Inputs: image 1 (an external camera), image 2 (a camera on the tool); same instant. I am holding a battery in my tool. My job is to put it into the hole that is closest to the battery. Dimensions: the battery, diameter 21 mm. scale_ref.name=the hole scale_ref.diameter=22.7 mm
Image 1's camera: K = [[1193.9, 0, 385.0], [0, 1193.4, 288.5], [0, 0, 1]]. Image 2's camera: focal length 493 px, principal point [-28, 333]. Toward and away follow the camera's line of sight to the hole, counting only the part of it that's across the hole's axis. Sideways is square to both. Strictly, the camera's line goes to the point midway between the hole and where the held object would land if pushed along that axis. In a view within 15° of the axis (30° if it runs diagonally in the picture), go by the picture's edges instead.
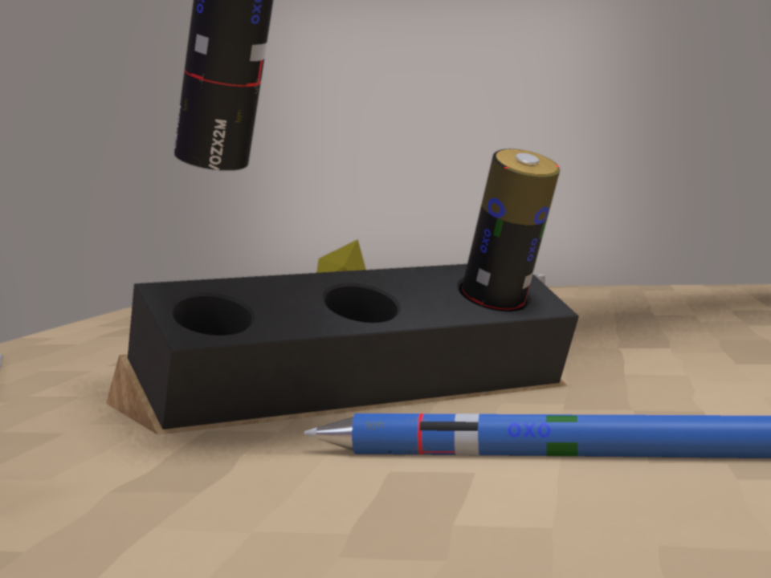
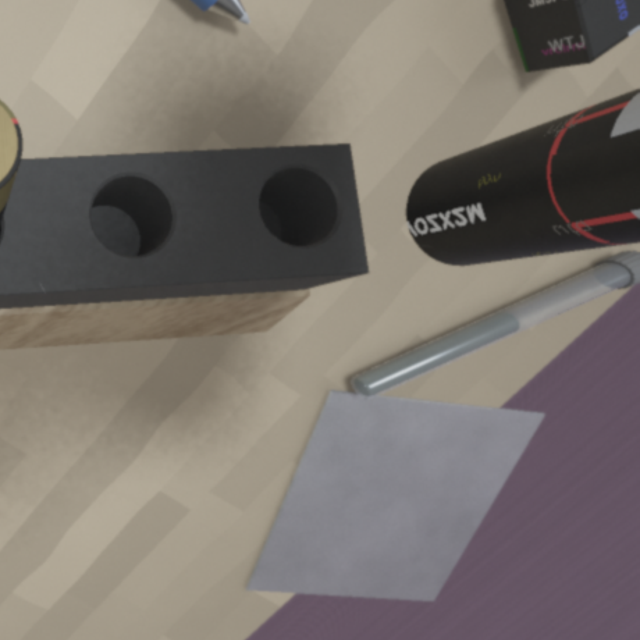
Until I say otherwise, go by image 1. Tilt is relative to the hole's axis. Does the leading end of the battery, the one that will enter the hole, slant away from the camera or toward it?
toward
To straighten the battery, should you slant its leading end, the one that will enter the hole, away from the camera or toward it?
away
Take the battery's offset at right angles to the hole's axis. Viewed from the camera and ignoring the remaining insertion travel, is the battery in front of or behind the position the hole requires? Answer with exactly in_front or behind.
behind
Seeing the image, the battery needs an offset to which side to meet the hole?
The right
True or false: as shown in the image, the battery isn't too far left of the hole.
False
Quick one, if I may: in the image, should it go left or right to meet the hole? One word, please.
right
